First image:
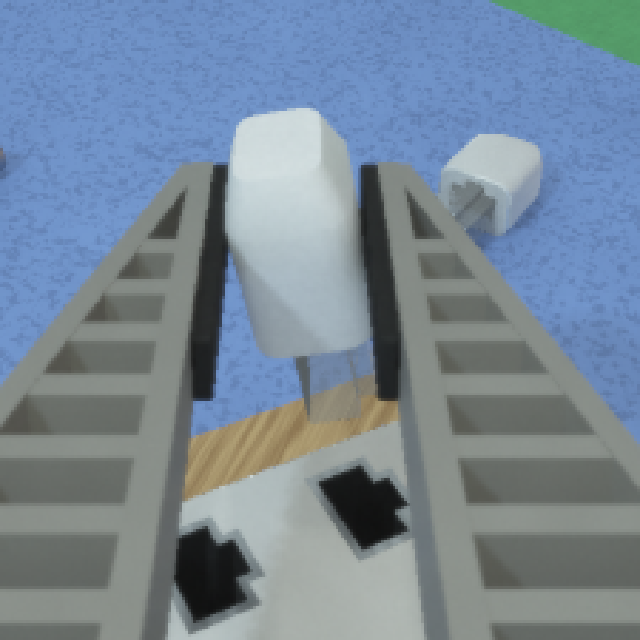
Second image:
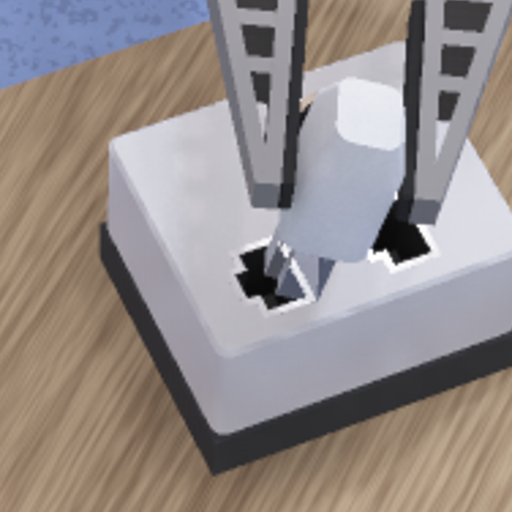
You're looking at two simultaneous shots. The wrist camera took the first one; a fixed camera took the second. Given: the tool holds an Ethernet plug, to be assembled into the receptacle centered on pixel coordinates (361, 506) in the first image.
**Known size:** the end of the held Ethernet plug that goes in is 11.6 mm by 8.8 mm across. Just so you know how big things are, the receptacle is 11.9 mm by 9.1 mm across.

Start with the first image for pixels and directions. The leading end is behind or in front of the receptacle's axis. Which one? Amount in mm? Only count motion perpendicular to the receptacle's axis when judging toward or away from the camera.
Behind, 7.2 mm
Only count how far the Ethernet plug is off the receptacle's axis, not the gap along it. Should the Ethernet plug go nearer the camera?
Yes
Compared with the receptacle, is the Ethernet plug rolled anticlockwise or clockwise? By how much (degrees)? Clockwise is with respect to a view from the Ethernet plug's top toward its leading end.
Clockwise, 28°
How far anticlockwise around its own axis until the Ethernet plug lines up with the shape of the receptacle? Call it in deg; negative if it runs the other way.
28
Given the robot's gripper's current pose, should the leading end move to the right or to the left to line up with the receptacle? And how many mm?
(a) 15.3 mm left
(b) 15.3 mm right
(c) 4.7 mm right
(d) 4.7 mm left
c
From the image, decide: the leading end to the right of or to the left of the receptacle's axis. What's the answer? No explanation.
Left
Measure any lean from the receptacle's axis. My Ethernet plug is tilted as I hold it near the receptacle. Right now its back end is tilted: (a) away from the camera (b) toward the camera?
b
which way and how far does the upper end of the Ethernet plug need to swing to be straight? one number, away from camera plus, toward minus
+6°
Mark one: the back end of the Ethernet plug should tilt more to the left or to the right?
right
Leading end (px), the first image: [334, 386]
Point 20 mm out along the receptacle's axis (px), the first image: [372, 387]
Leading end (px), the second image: [298, 271]
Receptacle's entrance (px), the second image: [272, 275]
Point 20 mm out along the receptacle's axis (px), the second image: [278, 203]
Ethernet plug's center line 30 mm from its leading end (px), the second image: [351, 153]
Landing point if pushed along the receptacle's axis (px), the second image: [294, 316]
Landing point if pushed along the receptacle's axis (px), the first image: [329, 459]
